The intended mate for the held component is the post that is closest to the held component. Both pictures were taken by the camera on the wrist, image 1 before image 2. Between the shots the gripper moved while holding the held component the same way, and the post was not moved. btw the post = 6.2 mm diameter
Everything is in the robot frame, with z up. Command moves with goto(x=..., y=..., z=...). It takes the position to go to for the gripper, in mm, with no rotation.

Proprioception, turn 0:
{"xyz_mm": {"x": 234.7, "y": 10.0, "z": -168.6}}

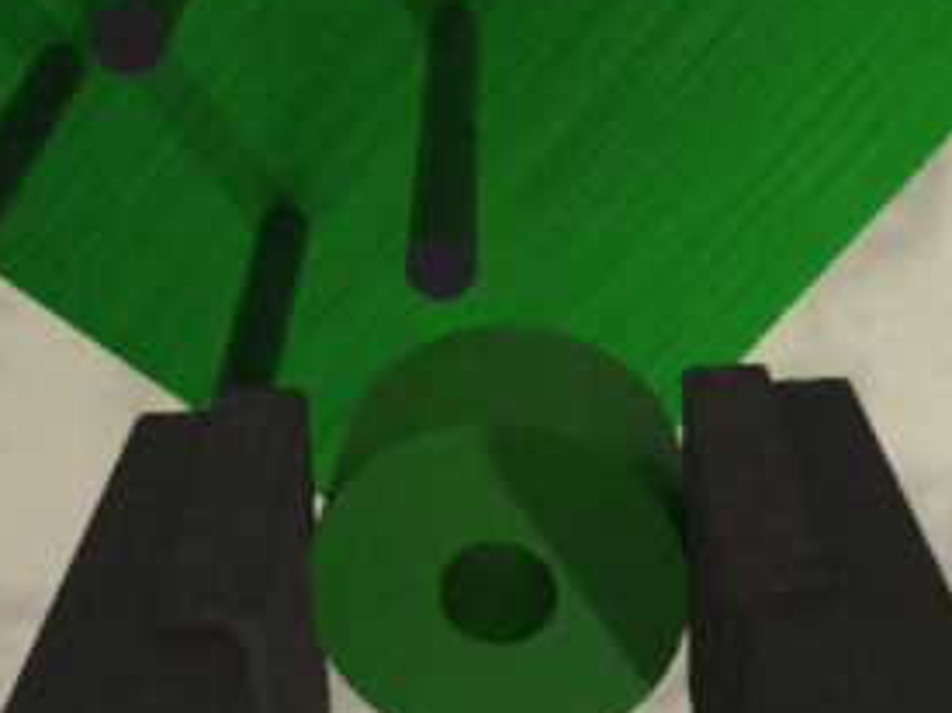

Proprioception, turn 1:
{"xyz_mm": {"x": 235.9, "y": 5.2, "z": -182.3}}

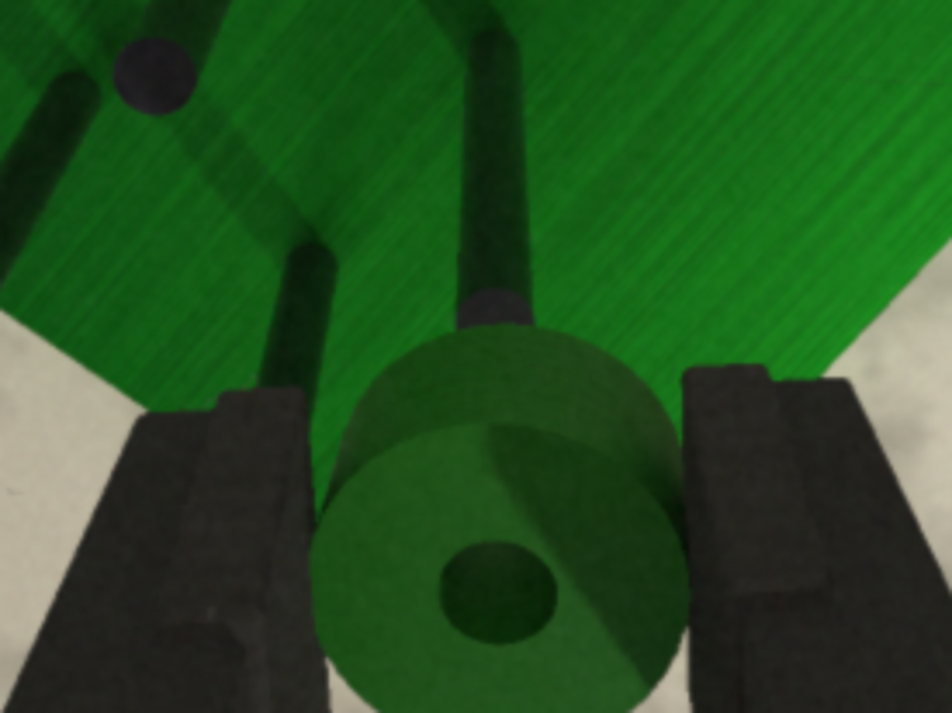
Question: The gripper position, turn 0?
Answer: {"x": 234.7, "y": 10.0, "z": -168.6}
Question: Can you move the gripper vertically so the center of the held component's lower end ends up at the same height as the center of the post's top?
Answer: goto(x=235.9, y=5.2, z=-204.2)
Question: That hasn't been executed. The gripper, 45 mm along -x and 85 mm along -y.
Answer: goto(x=190.9, y=-79.8, z=-182.3)
